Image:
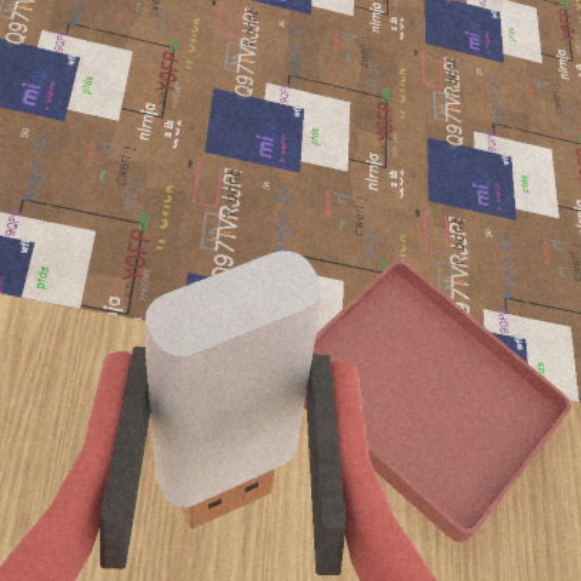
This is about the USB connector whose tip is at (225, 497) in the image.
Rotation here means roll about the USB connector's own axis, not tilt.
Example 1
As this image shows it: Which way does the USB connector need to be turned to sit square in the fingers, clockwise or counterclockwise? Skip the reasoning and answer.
clockwise
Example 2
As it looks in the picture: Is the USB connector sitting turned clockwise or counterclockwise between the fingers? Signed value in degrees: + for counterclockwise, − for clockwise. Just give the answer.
28
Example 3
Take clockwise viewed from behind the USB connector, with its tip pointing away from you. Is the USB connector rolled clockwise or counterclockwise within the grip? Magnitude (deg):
counterclockwise, 28 degrees
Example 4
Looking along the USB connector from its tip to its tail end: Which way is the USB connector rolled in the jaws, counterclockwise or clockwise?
clockwise
